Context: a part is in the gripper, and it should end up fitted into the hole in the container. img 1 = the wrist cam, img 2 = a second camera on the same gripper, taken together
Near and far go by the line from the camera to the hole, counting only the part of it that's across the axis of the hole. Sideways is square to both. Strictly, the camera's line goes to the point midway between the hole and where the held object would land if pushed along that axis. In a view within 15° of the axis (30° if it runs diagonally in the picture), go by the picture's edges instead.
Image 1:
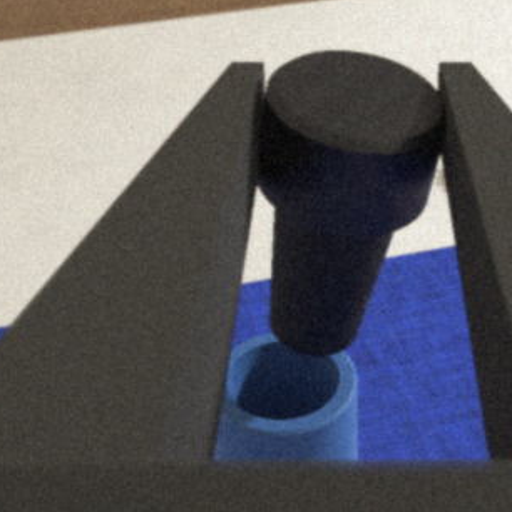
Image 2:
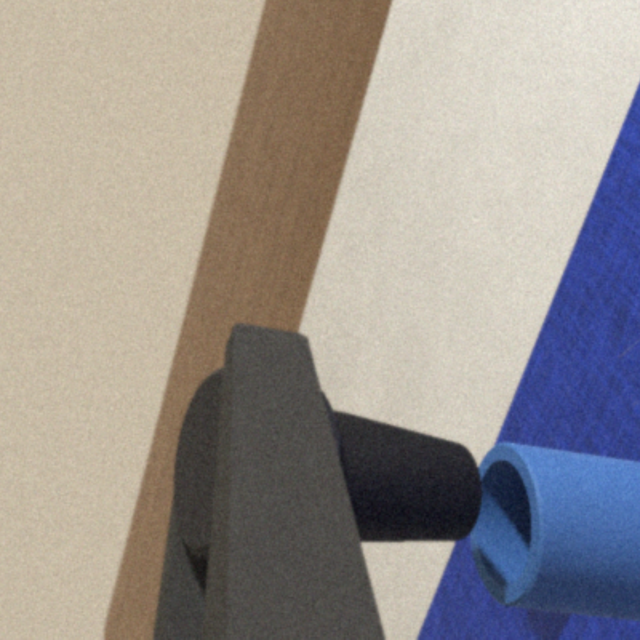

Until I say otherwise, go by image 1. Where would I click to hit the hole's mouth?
(283, 378)
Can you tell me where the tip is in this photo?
(313, 321)
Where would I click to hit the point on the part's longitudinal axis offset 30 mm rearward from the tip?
(350, 138)
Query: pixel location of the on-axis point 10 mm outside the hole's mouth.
(281, 319)
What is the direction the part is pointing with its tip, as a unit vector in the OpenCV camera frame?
[-0.16, 0.85, 0.51]
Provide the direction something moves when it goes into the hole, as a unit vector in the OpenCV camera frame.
[0.00, 0.91, 0.42]
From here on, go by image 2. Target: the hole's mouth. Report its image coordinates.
(501, 520)
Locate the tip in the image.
(453, 490)
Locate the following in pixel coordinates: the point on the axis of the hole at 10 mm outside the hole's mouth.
(434, 512)
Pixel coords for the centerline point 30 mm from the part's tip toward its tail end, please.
(253, 464)
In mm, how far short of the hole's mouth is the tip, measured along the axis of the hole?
9.0 mm
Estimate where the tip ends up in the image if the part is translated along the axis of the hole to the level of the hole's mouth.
(513, 498)
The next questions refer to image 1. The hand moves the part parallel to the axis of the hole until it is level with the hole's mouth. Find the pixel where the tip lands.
(314, 374)
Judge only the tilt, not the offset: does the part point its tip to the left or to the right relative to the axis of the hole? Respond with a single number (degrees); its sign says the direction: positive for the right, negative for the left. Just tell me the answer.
-9
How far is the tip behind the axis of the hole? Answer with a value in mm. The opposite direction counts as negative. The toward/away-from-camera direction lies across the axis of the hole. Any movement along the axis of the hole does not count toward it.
0.5
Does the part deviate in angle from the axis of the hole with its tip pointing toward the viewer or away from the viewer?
away
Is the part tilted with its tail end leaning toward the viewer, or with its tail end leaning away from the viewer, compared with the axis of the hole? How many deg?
toward, 7°
